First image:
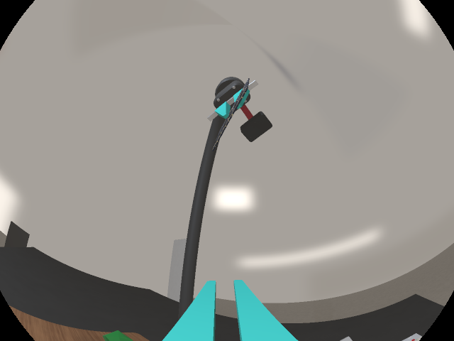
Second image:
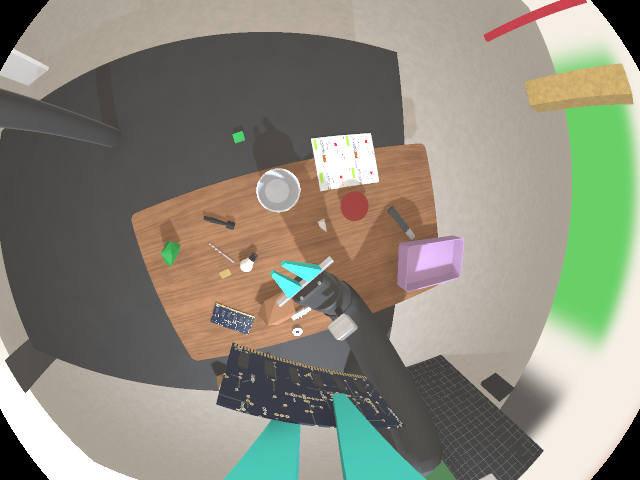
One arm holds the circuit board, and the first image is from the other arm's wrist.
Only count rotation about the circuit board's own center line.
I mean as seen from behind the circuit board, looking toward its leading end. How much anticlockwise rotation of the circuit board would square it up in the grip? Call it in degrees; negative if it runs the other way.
24
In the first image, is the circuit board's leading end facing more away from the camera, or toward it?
Toward
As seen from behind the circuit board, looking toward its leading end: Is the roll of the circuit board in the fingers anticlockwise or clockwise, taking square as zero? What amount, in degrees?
Clockwise, 24 degrees
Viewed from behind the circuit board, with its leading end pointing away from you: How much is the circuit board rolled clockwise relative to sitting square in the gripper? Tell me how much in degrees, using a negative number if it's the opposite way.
24
